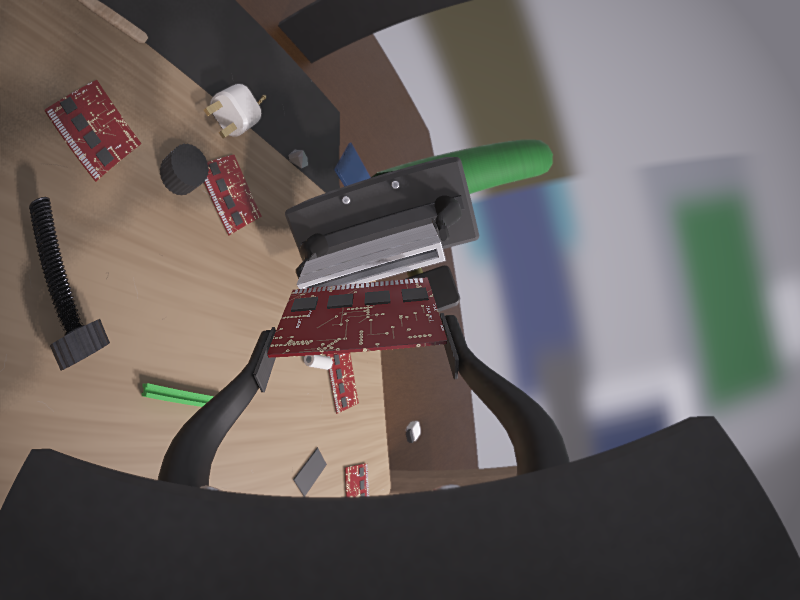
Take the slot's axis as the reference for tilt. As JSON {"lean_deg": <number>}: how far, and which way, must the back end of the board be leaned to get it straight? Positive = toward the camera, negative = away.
{"lean_deg": -2}
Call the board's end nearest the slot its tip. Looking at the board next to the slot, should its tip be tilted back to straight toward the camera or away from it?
Its tip should be tilted back toward the camera.
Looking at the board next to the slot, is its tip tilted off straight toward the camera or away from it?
Its tip is tilted off away from the camera.
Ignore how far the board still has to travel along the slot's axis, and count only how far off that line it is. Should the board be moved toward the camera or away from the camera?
toward the camera
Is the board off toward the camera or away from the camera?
away from the camera
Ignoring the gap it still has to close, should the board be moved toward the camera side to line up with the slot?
Yes
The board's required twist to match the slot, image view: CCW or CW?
CCW
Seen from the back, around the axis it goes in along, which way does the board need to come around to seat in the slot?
Counterclockwise
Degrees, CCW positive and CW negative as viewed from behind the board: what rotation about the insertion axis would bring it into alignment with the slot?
13°
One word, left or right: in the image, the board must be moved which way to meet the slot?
right
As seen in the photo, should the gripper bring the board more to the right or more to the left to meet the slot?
It should bring it more to the right.
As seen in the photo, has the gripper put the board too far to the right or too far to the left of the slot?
It has put it too far to the left.
